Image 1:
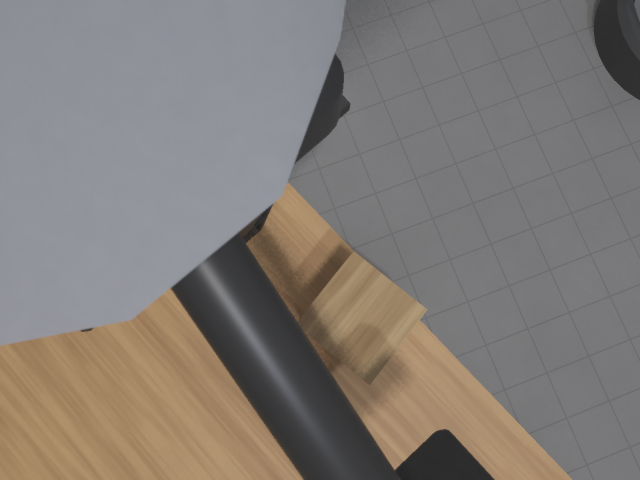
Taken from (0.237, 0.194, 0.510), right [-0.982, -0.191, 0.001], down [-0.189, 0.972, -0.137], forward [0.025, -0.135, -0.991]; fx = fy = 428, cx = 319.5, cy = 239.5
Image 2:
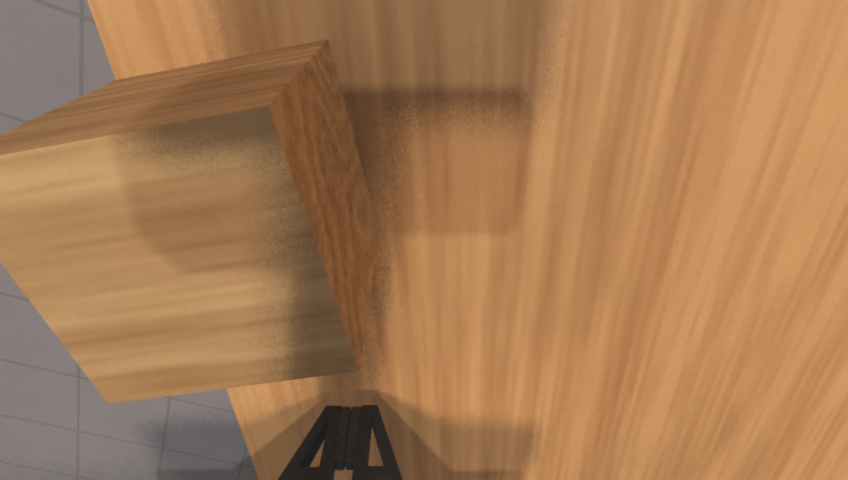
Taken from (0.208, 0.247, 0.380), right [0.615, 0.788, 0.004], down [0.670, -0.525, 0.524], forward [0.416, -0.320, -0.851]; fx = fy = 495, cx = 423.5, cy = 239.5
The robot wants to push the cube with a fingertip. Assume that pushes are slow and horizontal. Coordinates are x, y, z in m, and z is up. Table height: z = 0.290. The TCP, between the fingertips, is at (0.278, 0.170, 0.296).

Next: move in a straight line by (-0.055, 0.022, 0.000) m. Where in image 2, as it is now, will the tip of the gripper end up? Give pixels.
(241, 212)

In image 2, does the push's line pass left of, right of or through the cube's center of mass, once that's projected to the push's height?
Left of it

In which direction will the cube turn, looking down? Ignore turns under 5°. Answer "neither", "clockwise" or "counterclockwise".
clockwise
